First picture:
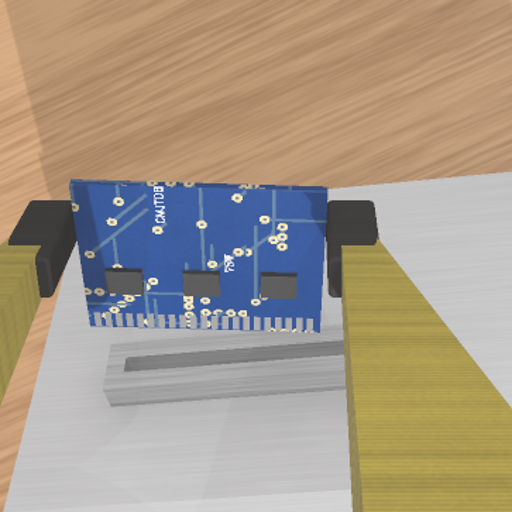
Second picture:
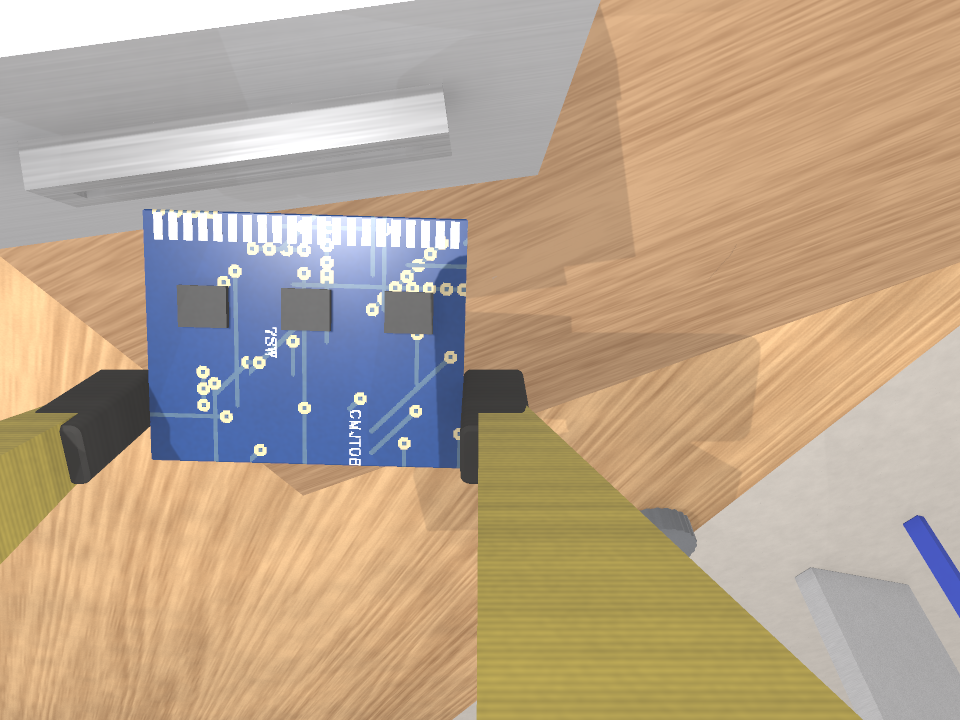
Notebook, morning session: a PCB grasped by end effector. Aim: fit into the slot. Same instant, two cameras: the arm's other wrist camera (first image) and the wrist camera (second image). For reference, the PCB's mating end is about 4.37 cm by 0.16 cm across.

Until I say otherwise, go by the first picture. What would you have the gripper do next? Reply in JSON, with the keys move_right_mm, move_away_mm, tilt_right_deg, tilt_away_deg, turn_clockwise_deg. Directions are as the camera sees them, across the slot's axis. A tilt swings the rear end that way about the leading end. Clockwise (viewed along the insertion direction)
{"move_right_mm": 4.5, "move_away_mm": -4.7, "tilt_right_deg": -11, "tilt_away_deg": -3, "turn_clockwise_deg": 0}
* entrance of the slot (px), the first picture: [239, 355]
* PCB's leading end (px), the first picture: [205, 326]
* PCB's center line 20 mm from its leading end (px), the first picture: [202, 249]
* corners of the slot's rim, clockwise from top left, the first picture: [126, 357], [357, 338], [357, 353], [123, 371]
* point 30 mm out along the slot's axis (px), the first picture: [207, 253]
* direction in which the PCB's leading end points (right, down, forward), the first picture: [-0.03, 0.81, 0.59]
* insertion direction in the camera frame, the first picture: [0.14, 0.74, 0.66]
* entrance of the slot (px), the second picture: [251, 172]
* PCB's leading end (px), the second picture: [307, 214]
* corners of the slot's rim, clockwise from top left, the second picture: [72, 193], [422, 144], [424, 152], [87, 198]
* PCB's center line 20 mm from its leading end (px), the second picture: [307, 360]
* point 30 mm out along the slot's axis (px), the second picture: [284, 398]
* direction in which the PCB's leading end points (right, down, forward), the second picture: [0.03, -0.99, -0.13]
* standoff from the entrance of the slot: 5.8 mm
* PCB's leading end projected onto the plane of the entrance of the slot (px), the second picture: [301, 172]
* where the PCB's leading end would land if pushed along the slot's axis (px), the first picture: [211, 344]
